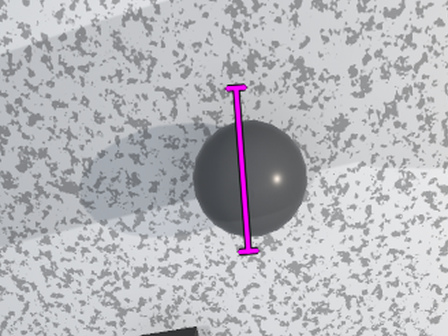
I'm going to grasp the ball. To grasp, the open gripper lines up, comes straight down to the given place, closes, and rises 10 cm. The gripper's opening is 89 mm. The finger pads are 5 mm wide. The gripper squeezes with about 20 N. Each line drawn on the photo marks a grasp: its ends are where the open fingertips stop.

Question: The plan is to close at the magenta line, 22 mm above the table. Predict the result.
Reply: It's held firmly, and lifts cleanly.
